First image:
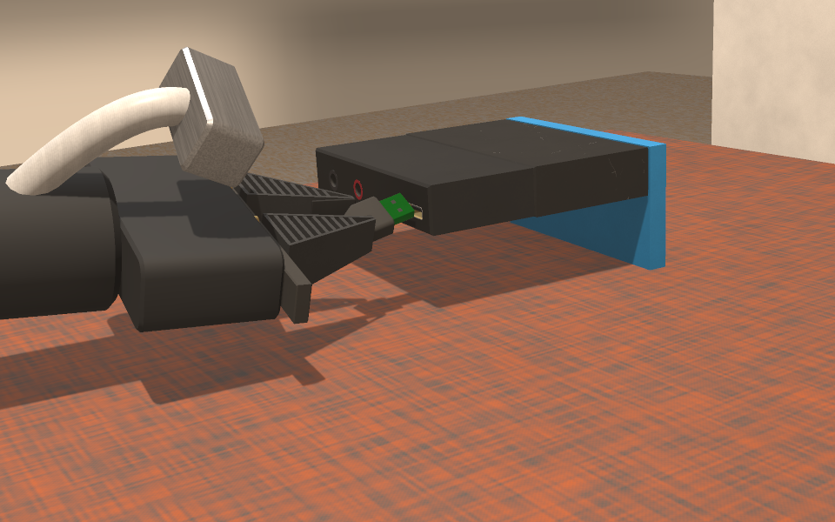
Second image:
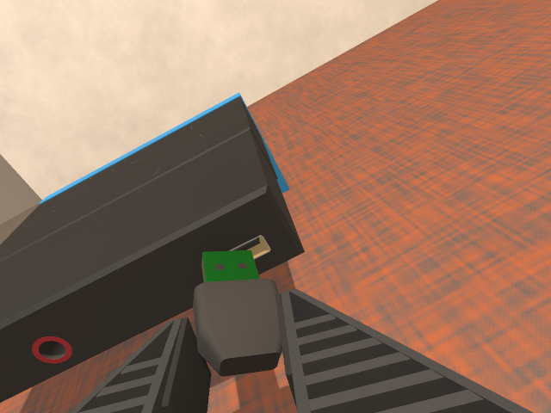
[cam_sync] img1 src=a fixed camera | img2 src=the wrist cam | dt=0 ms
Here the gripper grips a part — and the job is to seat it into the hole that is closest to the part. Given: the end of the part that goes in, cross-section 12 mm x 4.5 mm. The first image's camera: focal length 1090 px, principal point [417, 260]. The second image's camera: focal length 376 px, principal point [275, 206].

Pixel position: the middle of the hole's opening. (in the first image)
[415, 211]

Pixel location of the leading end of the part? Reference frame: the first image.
[407, 204]

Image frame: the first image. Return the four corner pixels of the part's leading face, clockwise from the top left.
[400, 192], [415, 210], [414, 217], [399, 199]

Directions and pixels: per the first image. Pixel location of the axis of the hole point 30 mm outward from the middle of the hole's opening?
[352, 222]

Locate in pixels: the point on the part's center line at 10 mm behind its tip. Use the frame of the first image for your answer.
[387, 212]

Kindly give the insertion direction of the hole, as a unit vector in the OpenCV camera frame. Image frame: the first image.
[0.88, -0.18, 0.44]

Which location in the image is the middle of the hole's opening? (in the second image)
[244, 254]

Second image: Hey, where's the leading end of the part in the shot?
[226, 257]

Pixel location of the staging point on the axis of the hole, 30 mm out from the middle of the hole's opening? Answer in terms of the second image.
[255, 344]

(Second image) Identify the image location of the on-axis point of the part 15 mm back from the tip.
[236, 303]

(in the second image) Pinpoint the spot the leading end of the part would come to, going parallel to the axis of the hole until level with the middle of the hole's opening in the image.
[226, 253]

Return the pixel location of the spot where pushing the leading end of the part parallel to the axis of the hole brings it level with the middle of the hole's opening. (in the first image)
[410, 204]

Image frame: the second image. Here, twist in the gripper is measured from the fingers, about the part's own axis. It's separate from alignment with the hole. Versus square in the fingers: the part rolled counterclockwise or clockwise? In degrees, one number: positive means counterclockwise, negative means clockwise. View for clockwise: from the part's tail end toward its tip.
-22.6

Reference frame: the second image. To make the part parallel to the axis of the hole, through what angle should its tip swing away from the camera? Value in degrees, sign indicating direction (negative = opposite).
9.3

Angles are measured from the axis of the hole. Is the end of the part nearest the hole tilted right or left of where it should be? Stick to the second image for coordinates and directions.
left

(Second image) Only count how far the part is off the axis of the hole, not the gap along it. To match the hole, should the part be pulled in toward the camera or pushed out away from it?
Pushed out

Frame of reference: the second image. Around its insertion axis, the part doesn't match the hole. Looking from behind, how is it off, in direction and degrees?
Clockwise by 34.4°

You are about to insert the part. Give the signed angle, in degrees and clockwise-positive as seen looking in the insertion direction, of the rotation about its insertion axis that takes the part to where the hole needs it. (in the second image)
-34.4°

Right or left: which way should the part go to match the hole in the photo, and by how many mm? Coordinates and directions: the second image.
Right, 4 mm

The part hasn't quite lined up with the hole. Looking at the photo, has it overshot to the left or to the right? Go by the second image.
It has overshot to the left.
